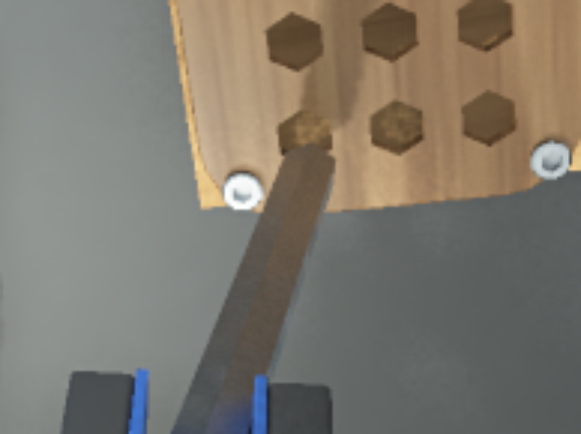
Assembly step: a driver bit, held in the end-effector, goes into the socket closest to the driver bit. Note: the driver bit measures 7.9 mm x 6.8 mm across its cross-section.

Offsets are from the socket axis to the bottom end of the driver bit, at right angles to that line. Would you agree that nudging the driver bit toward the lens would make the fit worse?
No
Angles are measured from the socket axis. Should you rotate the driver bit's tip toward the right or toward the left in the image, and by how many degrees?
Toward the left, 10°
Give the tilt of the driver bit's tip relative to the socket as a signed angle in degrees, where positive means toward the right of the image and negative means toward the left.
+10°
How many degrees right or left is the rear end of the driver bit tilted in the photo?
10° left.
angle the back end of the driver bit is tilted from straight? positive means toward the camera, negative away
+2°
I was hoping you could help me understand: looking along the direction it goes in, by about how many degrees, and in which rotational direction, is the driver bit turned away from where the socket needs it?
11° clockwise
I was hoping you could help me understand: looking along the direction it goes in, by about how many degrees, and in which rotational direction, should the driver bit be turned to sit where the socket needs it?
11° counterclockwise
